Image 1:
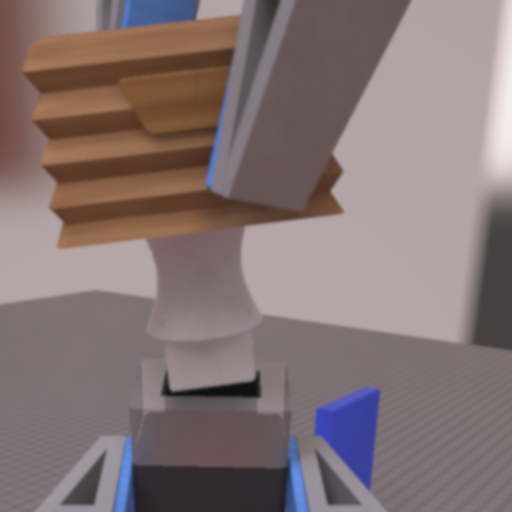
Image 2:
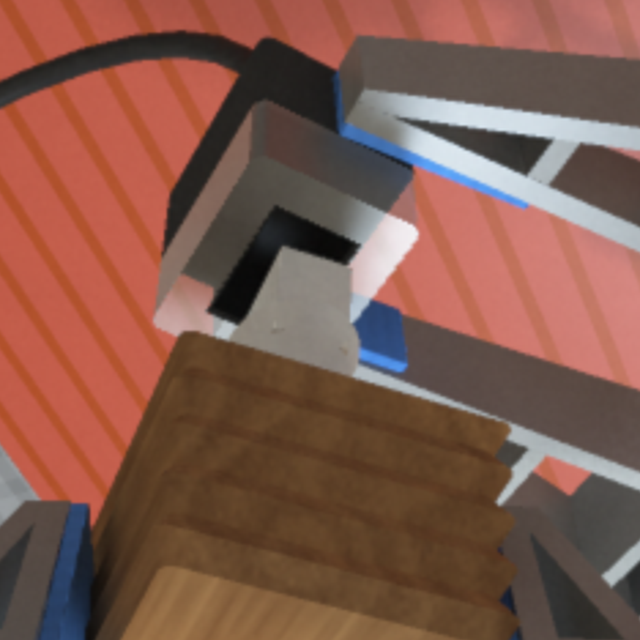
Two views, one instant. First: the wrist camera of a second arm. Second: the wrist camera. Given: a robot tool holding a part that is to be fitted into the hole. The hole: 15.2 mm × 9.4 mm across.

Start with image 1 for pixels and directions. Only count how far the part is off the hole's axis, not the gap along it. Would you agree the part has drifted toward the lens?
Yes

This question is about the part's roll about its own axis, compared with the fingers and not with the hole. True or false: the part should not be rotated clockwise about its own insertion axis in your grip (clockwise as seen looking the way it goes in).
True

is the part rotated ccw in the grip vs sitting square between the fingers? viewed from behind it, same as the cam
no

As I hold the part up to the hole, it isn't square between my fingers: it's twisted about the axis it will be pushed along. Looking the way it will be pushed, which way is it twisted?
Clockwise

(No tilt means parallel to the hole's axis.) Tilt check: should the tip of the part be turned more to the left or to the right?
left

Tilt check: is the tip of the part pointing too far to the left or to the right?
right

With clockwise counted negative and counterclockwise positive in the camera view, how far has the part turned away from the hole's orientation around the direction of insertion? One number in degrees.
+8°

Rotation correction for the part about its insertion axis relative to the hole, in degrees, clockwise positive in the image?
+8

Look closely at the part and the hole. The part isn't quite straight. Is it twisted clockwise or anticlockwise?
anticlockwise
